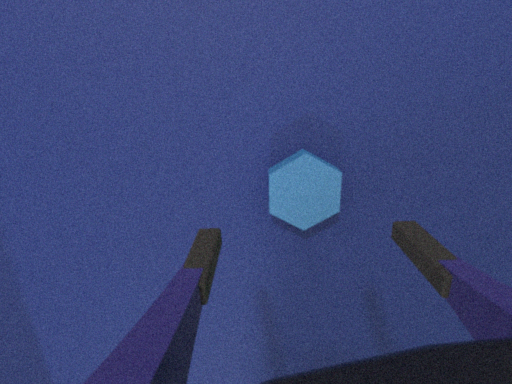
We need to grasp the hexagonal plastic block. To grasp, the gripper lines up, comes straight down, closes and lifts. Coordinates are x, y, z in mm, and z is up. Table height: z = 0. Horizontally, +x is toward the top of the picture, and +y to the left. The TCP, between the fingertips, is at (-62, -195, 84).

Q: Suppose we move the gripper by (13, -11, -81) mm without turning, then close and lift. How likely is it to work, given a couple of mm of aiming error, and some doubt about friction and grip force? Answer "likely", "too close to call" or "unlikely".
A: unlikely

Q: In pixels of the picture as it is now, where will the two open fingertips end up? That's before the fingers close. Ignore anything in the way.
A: (255, 154) and (357, 150)

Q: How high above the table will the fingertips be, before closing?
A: 4 mm

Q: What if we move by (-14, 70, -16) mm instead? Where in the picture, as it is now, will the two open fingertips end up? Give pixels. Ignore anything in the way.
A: (69, 245) and (208, 240)

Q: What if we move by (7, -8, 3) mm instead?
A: (242, 223) and (420, 216)

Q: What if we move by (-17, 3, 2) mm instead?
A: (214, 277) and (377, 272)

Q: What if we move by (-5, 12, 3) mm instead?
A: (189, 251) and (358, 245)

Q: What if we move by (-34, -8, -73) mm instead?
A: (250, 228) and (347, 224)

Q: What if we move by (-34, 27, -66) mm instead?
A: (194, 233) and (294, 229)

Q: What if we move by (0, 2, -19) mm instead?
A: (222, 214) and (367, 208)

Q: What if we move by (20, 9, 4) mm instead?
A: (189, 188) and (377, 181)
